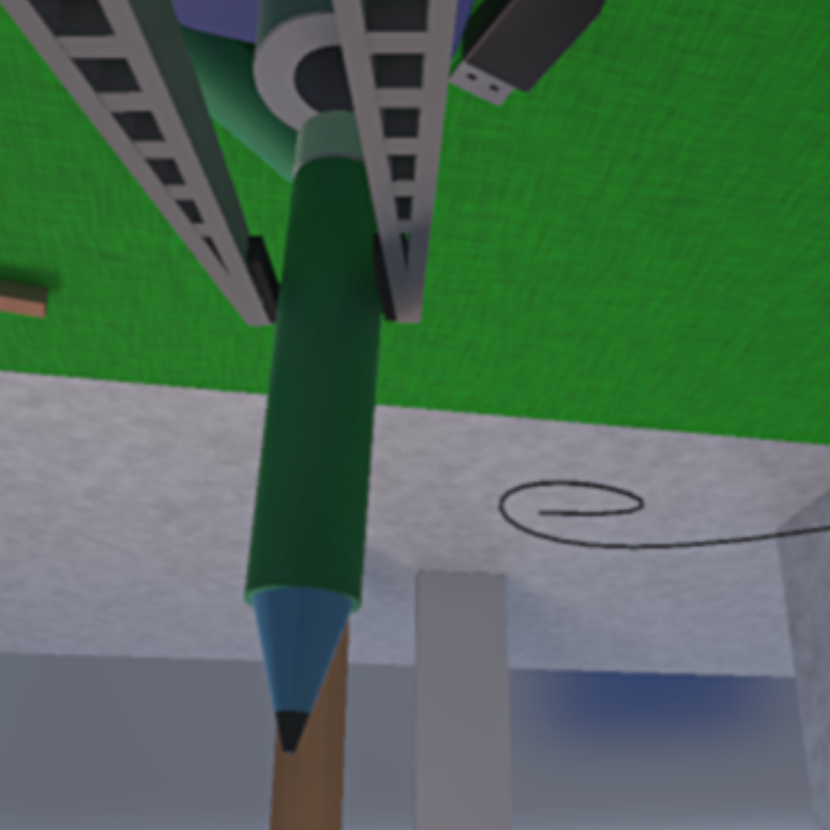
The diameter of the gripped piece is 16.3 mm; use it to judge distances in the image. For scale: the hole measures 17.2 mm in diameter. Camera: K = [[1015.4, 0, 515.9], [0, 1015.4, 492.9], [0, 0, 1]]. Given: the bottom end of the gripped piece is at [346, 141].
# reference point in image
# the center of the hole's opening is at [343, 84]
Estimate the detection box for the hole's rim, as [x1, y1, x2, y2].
[293, 45, 393, 120]

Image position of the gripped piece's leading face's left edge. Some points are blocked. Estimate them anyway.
[304, 135]

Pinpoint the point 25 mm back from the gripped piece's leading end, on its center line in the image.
[335, 261]

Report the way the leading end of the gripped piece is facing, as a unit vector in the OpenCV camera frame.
[0.01, -0.92, 0.39]

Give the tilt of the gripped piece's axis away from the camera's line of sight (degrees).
49

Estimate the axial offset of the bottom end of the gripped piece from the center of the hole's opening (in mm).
9.6

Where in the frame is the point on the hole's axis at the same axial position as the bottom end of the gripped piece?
[341, 127]

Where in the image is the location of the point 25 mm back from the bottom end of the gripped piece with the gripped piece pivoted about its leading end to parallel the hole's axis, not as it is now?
[340, 261]

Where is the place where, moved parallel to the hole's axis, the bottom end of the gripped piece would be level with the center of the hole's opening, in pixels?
[348, 98]

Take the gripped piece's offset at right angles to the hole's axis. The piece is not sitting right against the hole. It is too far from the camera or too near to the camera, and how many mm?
Too far from the camera, by 3.2 mm.

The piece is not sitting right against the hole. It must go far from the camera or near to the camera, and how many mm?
Near to the camera, by 3.2 mm.

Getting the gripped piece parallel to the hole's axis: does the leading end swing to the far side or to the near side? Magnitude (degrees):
1° to the far side

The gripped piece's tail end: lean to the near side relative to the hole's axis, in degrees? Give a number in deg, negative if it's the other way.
-1

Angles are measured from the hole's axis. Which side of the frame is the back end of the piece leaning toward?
Left
